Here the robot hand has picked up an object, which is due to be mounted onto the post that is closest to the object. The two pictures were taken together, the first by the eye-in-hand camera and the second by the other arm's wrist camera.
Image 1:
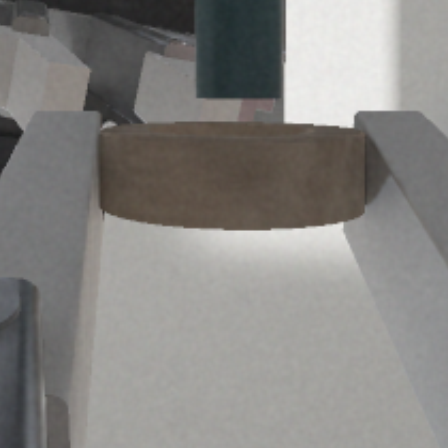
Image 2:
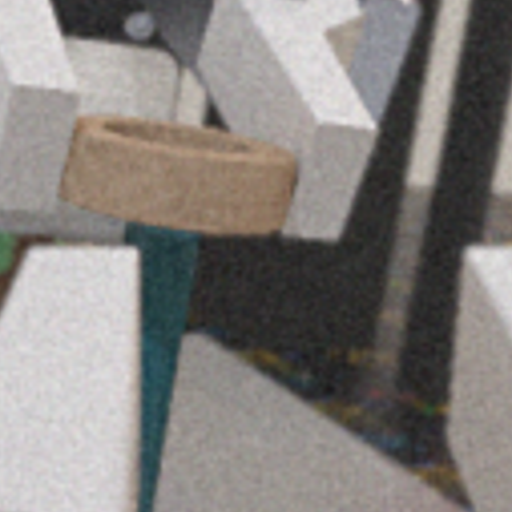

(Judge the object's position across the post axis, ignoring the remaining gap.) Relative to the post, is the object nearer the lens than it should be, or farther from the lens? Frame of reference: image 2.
Nearer
